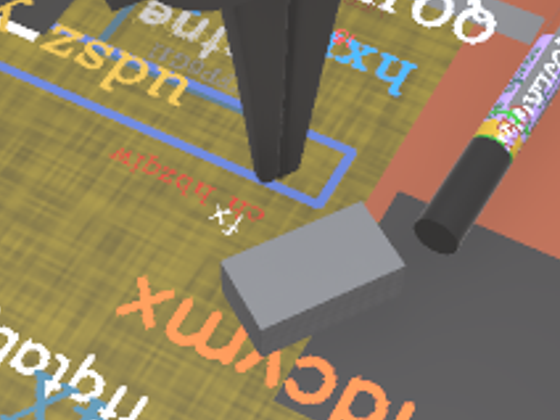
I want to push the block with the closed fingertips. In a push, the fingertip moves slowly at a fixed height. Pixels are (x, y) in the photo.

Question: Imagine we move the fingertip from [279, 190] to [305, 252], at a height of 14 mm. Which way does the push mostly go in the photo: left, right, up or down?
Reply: down

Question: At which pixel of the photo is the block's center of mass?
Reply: [312, 278]

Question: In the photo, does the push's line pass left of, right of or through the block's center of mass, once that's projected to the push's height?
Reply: Through it

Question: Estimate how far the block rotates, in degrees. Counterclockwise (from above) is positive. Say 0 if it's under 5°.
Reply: 0
